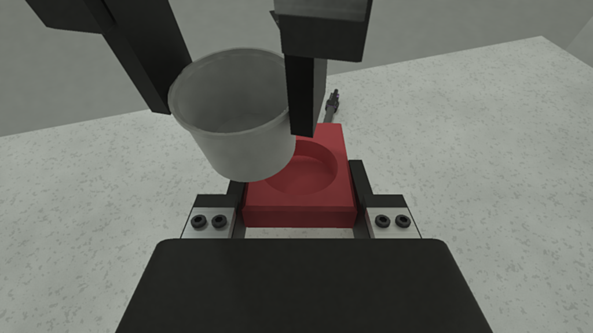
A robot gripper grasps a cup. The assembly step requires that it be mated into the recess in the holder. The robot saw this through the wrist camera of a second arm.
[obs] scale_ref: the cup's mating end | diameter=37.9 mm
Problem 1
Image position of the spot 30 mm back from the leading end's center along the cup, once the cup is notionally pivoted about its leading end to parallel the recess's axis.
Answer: (242, 80)
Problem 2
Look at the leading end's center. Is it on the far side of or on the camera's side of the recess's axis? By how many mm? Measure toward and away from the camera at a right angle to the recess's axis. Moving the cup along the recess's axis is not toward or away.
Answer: camera's side, 11.6 mm
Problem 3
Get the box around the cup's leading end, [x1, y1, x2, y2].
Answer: [207, 113, 294, 181]
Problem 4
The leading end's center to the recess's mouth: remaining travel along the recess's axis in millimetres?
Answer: 25.6 mm
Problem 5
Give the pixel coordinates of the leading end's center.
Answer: (251, 144)
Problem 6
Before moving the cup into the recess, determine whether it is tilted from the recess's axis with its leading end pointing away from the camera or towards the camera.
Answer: away
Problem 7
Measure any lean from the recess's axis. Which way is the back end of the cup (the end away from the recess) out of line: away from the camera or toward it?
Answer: Toward it
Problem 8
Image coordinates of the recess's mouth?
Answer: (299, 164)
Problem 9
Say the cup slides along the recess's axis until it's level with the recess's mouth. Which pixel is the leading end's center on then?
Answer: (257, 183)
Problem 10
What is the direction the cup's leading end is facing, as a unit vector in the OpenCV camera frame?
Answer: [0.04, 0.57, 0.82]
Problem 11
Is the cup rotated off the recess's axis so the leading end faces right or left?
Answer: right
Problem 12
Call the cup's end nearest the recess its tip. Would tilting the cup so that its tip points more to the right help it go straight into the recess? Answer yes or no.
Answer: no
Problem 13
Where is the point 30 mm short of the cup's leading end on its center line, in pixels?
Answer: (236, 89)
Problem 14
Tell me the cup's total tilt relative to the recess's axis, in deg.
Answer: 10 degrees
